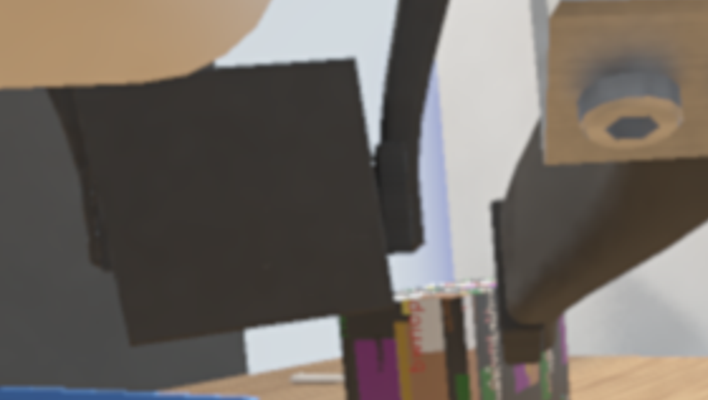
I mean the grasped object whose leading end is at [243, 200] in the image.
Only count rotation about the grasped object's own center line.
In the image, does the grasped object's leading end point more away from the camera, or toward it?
toward
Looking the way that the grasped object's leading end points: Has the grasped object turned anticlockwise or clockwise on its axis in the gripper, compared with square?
clockwise
